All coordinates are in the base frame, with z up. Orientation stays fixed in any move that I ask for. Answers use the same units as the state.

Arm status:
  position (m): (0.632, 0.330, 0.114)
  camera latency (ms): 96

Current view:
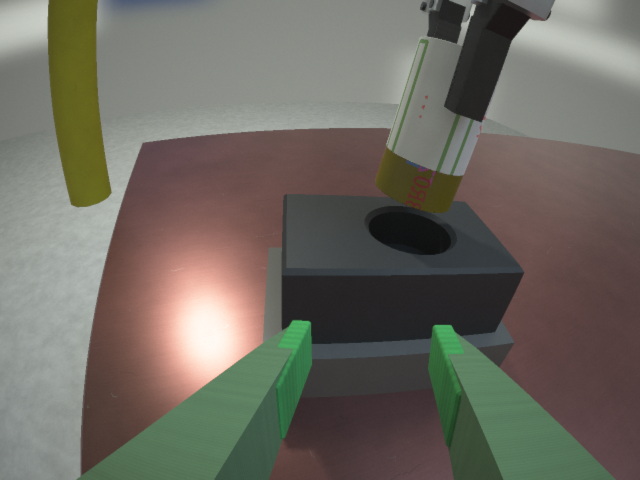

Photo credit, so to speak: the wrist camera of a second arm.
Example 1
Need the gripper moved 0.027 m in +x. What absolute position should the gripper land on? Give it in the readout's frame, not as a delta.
(0.659, 0.330, 0.114)
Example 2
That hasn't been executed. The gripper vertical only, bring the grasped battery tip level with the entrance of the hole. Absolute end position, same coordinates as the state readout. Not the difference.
(0.632, 0.330, 0.102)
